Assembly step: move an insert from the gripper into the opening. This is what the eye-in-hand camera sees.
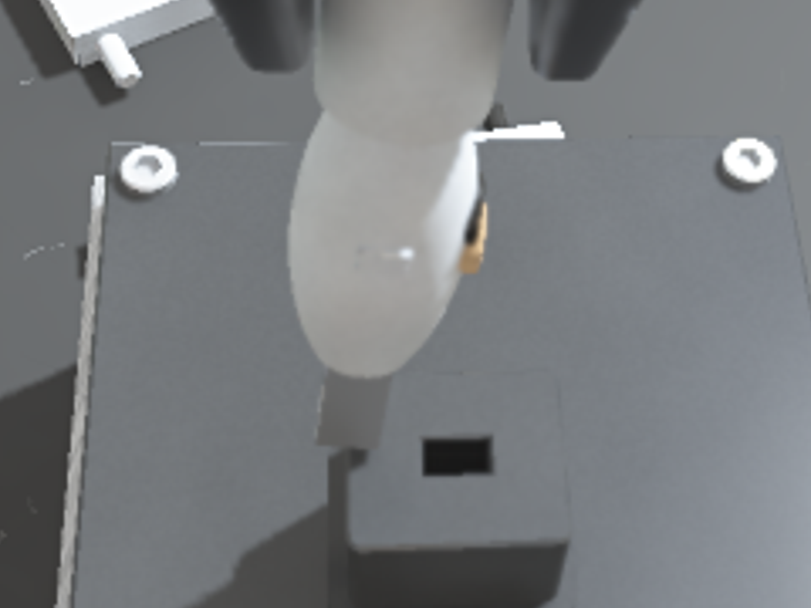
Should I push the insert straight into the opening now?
Not yet. Swing the insert's top 5.6° left and 8.9° to the near side, pivoting on its lower end. Turn it 3.1° counterclockwise, as seen from its top. Shift the insert 10.4 mm right and 1.3 mm to the near side. Then guide it straight in.
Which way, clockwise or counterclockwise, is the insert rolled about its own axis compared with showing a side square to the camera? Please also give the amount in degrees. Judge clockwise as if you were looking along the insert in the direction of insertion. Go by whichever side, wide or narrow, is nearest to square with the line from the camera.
counterclockwise, 5.3°
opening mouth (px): (456, 455)
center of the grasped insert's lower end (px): (347, 434)
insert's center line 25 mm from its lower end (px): (375, 264)
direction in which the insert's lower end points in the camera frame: [-0.17, 0.68, 0.71]
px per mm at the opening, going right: 10.5
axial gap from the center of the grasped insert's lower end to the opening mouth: 1.5 mm
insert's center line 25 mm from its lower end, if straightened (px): (344, 300)
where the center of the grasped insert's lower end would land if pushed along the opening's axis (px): (347, 441)
